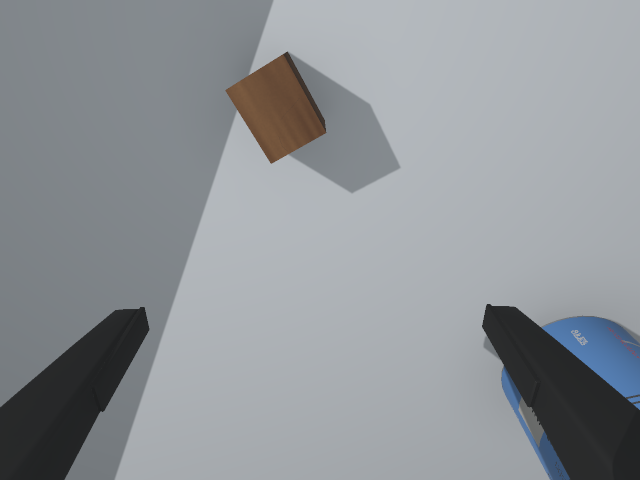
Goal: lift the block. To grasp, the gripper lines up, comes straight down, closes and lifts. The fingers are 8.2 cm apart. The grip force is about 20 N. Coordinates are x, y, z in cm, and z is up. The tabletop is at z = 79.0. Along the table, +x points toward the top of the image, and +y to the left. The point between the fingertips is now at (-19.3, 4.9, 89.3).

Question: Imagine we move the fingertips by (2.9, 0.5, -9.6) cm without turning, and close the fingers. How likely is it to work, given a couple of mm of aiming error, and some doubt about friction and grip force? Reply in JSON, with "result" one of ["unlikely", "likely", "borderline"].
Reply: {"result": "borderline"}
